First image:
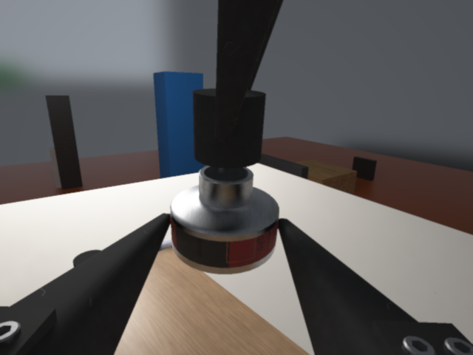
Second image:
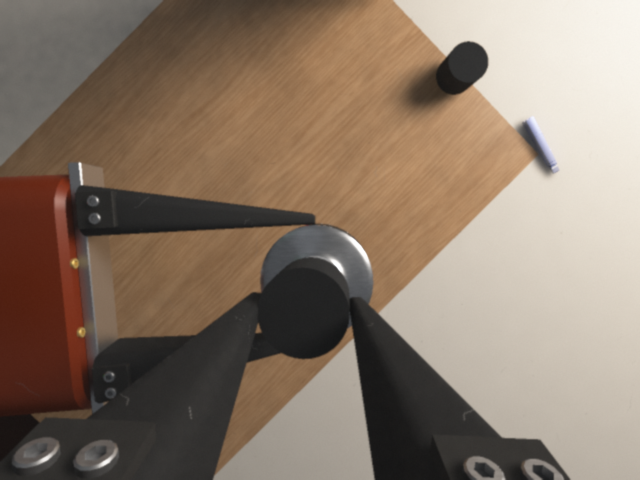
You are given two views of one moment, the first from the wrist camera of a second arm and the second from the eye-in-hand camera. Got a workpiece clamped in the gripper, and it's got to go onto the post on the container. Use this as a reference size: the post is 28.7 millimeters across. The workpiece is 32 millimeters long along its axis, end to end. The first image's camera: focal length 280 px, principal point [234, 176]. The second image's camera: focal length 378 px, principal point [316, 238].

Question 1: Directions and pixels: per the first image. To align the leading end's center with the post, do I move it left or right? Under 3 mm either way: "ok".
ok
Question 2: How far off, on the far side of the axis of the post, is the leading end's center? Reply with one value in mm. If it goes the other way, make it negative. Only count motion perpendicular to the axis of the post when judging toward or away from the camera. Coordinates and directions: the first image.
0
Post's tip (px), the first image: [226, 172]
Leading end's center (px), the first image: [227, 156]
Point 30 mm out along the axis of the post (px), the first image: [228, 114]
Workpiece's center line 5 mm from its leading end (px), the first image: [227, 147]
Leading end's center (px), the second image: [311, 294]
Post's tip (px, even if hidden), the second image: [312, 289]
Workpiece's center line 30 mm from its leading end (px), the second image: [303, 312]
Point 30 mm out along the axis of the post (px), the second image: [306, 306]
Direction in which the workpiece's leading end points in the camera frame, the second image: [0.08, -0.07, 0.99]
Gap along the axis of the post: 9 mm
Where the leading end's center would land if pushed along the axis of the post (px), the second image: [312, 290]
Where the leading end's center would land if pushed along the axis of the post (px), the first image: [227, 172]
